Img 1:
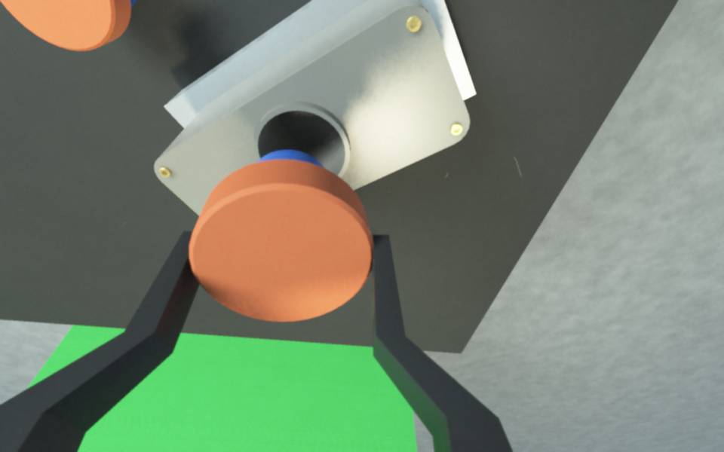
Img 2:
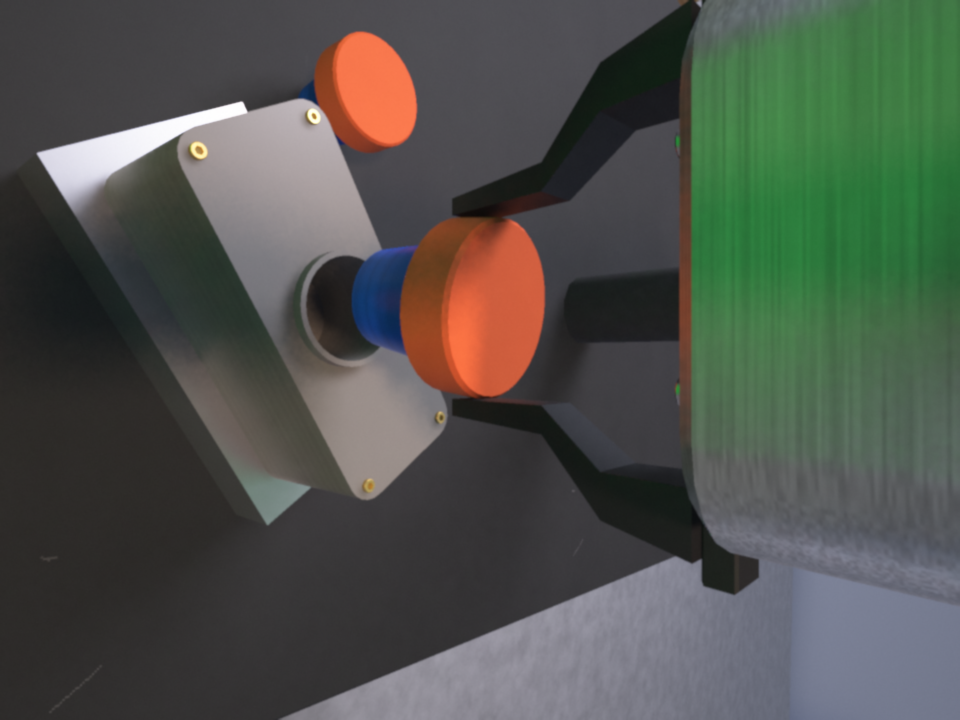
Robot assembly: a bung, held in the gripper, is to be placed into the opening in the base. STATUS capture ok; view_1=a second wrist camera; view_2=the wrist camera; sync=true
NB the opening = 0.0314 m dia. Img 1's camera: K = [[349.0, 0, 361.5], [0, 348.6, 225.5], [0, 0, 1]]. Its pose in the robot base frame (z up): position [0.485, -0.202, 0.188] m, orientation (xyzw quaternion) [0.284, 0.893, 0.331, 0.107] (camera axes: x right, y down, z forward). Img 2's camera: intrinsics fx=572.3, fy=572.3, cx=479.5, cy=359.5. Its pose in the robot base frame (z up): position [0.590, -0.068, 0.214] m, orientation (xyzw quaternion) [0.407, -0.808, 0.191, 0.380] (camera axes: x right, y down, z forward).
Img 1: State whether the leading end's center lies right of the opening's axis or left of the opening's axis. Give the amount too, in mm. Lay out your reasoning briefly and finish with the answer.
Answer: Leading end at [290, 188], opening at [301, 152]
Gap along the axis ≈ 19.0 mm
Pushed straight in, it lands at [298, 158]
Its miss has a component of 1.9 px left
Scale that way ≈ 2.82 px/mm
Offset = 1.9 / 2.82 = 0.7 mm
So: 0.7 mm left

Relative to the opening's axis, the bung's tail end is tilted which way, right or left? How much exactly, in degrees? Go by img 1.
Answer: 6 degrees right

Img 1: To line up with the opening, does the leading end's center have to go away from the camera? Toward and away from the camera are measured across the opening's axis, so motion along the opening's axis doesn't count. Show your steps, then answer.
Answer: Img 1: leading end at [290, 188], opening at [301, 152]
Img 2: leading end at [388, 298], opening at [351, 308]
Let g be the gap along the axis, d the offset away from img 1's camera, and s the offset to the right in img 1
s ≈ -0.7 mm
In img 1 it looks 12.0 mm out along the axis: 0.51 g + 0.86 d = 12.0
In img 2 it looks 10.0 mm out along the axis: 0.62 g - 0.7 d - 0.35 s = 10.0
Solving: g = 18.9 mm, d = 2.8 mm
So: no

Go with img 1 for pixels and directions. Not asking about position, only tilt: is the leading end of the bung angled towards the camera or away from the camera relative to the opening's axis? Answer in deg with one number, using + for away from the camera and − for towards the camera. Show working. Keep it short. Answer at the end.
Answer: Leading end at [290, 188]
30 mm back along its center line: [287, 246]
If it were straight, that would be at [271, 254]
The difference has a component of 10.3 px towards the camera
At about 2.71 px/mm, that's 10.3 / 2.71 = 3.8 mm
Its tail end leans asin(3.8 / 30) = 7° that way, so its leading end points away from the camera
So: 7

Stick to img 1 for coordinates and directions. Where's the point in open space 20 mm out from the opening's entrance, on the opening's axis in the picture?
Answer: [293, 183]

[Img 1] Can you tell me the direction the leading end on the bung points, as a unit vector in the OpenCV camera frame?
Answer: [-0.14, -0.58, 0.80]

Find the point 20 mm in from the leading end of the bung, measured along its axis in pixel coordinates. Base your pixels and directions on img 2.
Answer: [445, 304]

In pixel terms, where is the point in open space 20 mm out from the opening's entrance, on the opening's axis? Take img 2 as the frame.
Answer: [397, 304]

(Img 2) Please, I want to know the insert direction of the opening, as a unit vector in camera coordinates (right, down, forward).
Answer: [-0.77, 0.00, 0.64]

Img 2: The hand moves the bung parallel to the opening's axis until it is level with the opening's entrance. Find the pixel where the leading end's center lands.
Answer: [345, 302]
